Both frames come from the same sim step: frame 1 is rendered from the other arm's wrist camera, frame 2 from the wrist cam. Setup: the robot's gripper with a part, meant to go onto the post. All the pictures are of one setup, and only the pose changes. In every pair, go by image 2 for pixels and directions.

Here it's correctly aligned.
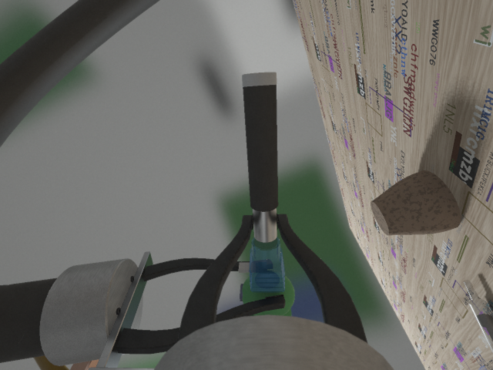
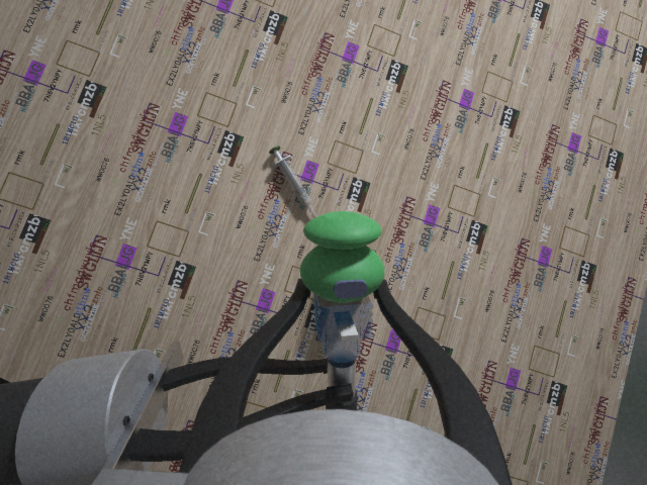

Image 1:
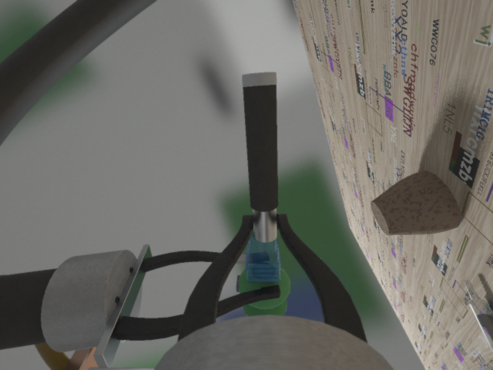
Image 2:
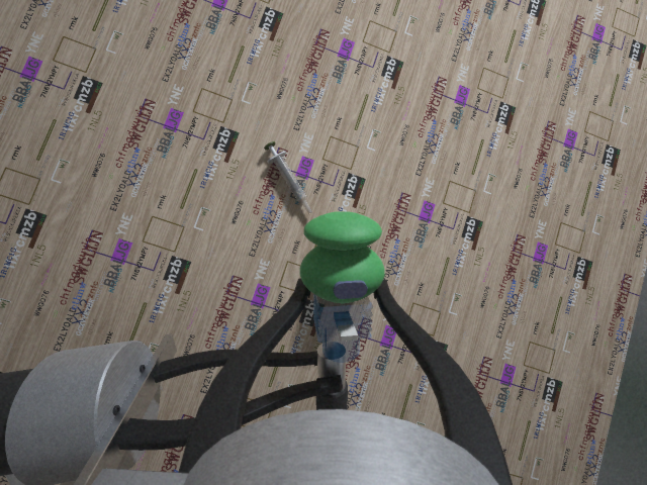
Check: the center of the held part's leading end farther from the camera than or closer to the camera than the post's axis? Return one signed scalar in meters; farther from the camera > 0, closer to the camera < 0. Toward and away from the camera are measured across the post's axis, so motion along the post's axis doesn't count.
-0.002
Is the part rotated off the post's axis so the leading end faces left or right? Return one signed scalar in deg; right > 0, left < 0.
0
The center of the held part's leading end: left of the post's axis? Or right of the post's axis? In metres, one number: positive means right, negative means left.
0.006
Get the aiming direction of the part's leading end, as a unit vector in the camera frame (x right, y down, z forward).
[0.01, 0.95, 0.32]

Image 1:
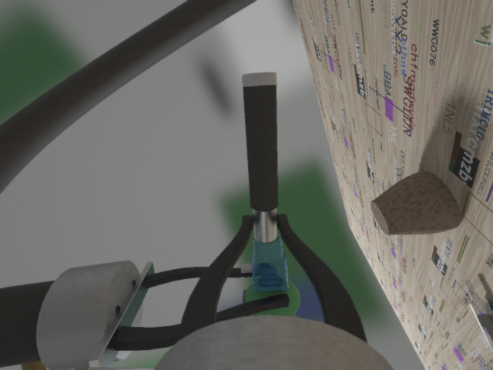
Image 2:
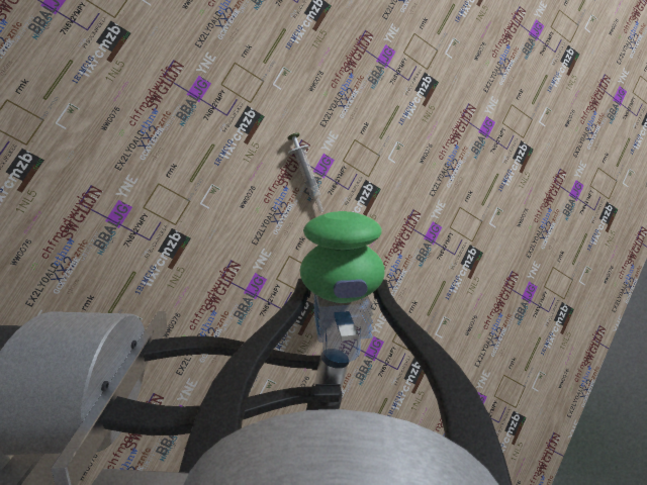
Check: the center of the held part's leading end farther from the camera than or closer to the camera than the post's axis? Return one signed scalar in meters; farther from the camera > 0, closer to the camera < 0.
0.003
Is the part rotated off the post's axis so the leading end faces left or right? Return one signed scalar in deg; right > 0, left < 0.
11
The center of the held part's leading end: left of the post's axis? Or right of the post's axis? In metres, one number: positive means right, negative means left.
0.003
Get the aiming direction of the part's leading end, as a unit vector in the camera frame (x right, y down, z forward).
[0.01, 0.95, 0.31]

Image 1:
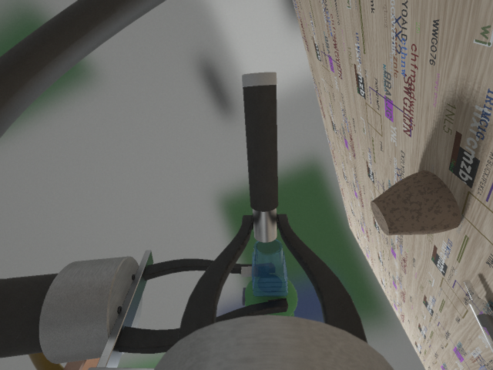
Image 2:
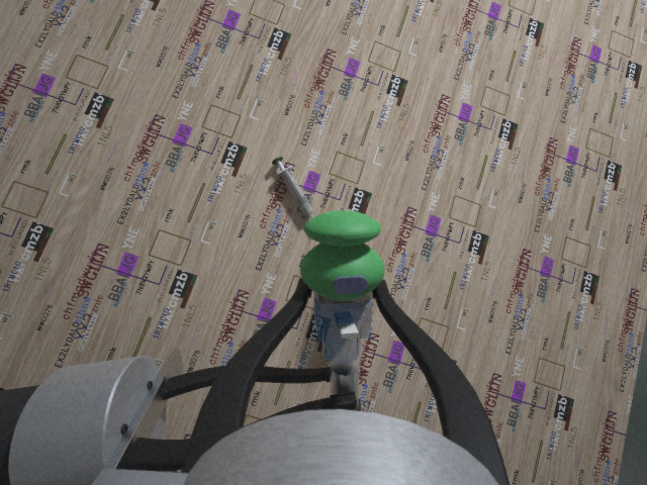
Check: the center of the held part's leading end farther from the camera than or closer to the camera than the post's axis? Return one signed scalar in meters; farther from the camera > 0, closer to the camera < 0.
0.001
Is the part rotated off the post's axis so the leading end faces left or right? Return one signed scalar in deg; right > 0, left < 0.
0
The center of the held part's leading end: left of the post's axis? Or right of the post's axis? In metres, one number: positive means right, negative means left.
-0.002
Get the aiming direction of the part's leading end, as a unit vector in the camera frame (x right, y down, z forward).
[0.01, 0.97, 0.26]
